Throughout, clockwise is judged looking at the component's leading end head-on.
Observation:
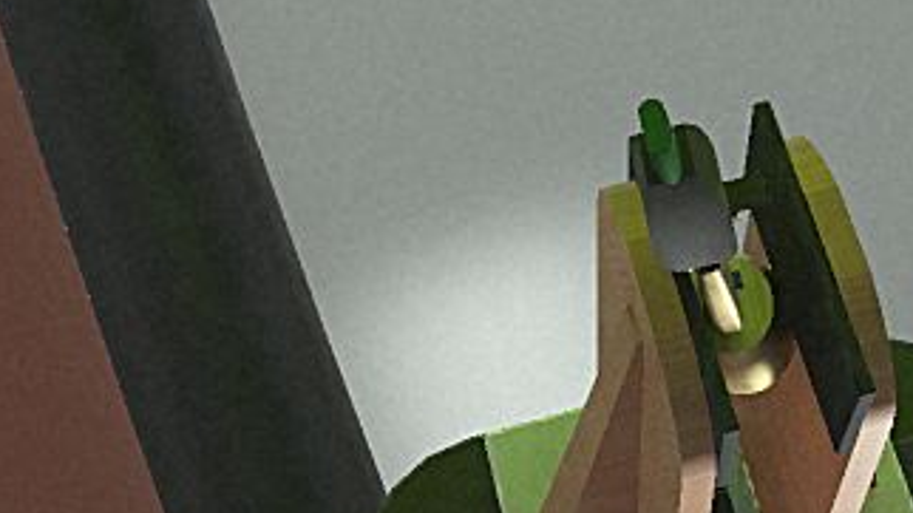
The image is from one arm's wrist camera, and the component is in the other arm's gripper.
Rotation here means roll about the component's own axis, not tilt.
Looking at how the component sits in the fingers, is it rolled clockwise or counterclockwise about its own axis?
clockwise
